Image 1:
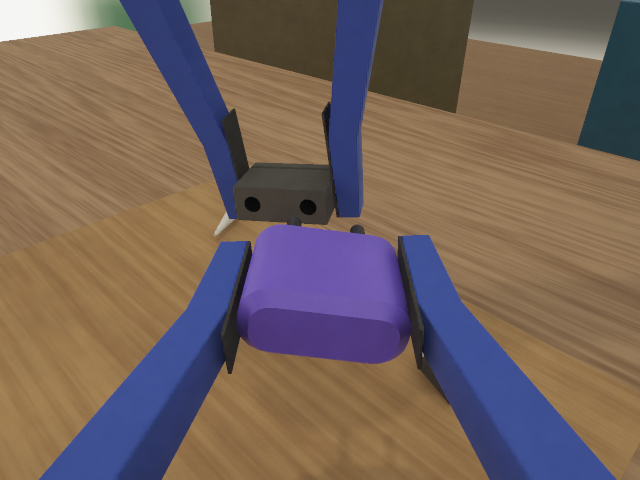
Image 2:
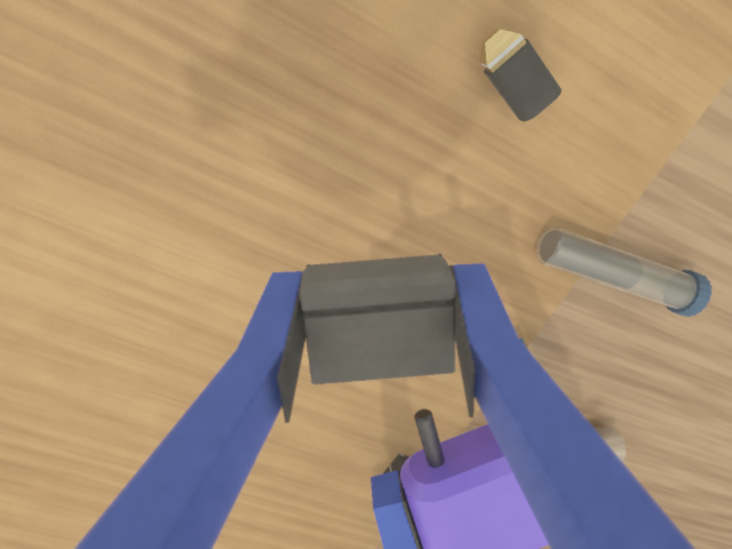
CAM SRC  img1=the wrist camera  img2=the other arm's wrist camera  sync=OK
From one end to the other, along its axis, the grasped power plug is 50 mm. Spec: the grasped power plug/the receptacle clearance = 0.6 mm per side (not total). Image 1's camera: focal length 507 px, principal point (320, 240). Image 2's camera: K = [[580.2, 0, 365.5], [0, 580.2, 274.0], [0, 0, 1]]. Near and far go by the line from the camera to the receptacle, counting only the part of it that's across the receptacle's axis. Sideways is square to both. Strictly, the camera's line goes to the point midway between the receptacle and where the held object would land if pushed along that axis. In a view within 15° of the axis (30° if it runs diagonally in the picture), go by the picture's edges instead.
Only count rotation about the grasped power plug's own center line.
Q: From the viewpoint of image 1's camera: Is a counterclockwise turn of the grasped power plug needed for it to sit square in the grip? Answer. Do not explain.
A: yes
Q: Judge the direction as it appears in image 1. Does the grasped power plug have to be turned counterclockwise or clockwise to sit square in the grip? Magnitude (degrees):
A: 10° counterclockwise
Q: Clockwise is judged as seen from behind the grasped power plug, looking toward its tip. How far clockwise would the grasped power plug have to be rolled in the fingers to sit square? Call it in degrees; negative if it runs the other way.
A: -10
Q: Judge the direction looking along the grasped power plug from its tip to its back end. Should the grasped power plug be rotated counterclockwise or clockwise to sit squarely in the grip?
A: clockwise
